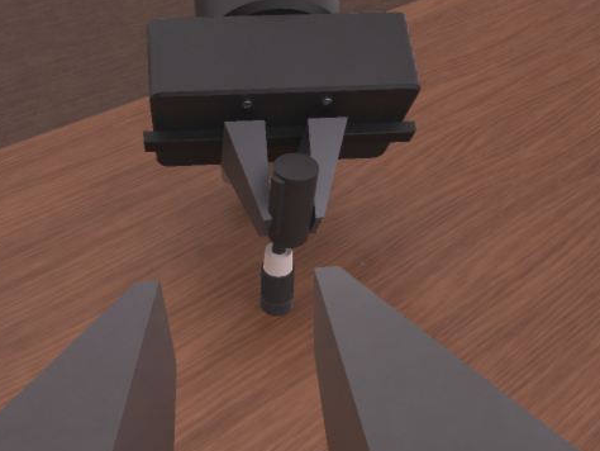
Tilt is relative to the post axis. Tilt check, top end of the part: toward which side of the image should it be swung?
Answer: Left
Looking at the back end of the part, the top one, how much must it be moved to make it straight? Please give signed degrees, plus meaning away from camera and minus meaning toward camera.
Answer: +5°
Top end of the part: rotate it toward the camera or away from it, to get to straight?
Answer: Away
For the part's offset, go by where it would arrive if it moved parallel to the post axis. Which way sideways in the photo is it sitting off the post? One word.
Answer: right
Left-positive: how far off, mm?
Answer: -4.0 mm
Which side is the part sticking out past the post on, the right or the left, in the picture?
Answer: right
